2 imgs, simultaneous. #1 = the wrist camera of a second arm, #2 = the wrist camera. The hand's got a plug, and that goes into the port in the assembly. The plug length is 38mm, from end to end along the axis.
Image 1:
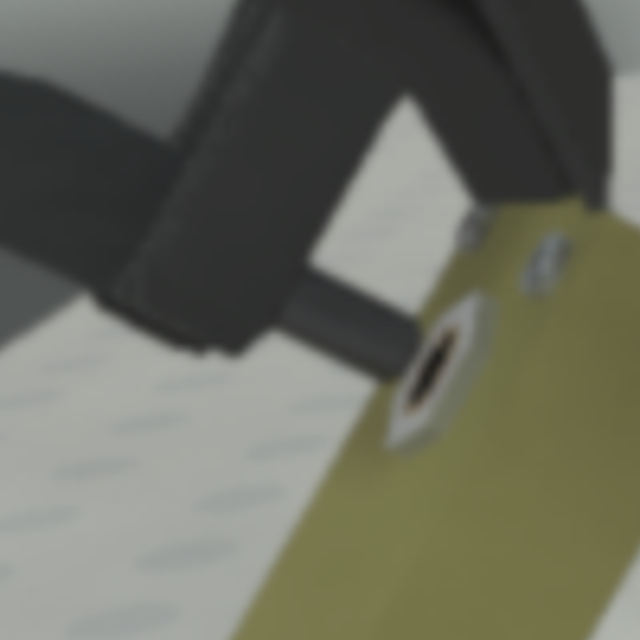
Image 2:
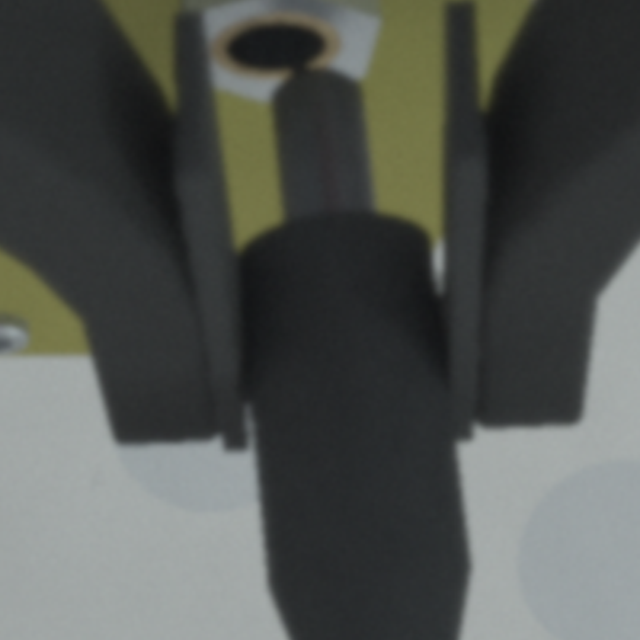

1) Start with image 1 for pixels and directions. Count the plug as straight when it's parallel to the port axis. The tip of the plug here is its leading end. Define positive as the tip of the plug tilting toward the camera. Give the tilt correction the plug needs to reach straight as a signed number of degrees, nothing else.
2
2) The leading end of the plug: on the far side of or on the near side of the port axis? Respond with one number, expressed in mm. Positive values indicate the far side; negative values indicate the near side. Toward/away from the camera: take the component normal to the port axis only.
-2.1
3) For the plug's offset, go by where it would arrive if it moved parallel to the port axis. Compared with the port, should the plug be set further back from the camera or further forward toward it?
Further back
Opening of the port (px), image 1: (432, 369)
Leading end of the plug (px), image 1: (410, 356)
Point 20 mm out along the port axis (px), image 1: (179, 237)
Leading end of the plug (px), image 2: (315, 81)
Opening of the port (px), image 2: (276, 47)
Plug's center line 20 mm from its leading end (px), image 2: (350, 400)
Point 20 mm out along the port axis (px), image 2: (295, 360)
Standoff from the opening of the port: 2.4 mm
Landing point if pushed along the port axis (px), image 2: (312, 45)
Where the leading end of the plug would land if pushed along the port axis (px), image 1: (439, 371)
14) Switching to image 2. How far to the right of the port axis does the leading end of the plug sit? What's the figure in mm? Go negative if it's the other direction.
2.1
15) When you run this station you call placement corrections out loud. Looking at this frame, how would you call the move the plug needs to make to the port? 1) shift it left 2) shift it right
1
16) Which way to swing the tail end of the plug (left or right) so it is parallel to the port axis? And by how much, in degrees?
Left, 2°
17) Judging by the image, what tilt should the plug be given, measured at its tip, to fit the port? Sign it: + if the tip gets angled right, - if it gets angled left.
2°
